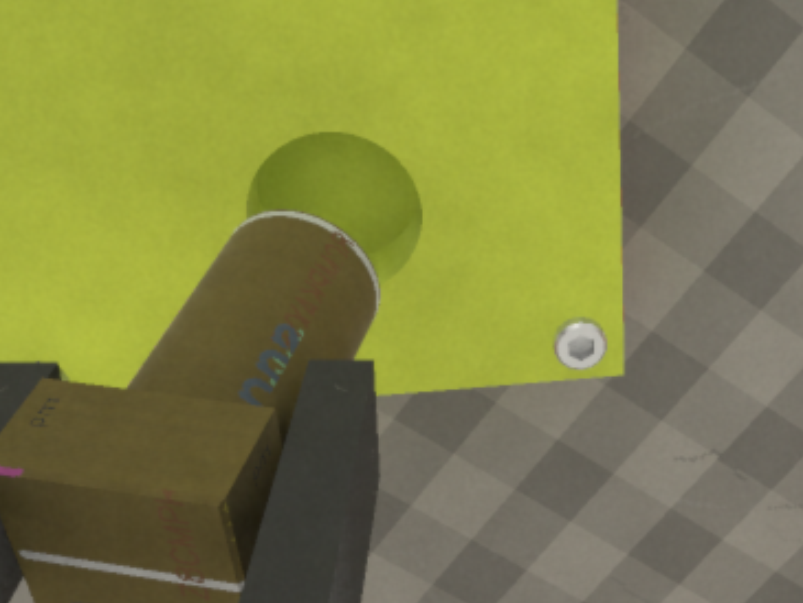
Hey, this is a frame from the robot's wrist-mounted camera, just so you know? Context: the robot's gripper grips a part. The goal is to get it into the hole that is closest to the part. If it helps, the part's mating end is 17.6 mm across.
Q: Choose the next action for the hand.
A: Tilt the part's tail end 14° to the right and 13° toward the viewer, pivoting on its tip. Shift the part 2.5 mm to the right and 1.9 mm toward the viewer. Then push it straight in.
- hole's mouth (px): (334, 216)
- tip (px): (302, 279)
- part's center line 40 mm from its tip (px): (147, 540)
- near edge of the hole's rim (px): (347, 133)
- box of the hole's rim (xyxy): [246, 132, 421, 295]
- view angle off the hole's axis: 23°
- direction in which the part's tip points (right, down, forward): [0.23, -0.65, 0.72]
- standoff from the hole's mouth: 14.0 mm
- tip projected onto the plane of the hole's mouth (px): (311, 228)
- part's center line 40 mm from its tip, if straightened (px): (268, 485)
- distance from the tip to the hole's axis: 3.2 mm
